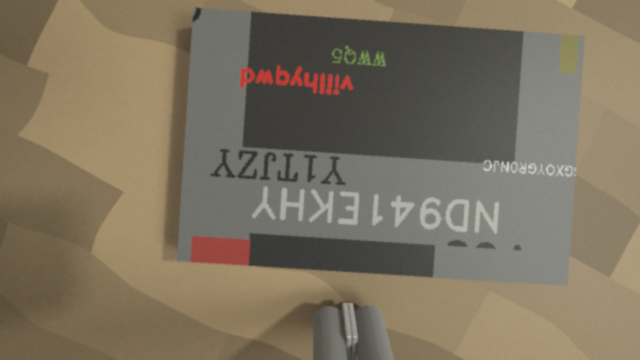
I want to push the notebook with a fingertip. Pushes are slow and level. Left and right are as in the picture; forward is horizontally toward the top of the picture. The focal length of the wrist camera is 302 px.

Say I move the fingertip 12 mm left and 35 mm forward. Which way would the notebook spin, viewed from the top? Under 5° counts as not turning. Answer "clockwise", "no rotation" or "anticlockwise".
clockwise

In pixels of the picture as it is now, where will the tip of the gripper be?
(313, 218)

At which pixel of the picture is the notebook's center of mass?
(378, 149)
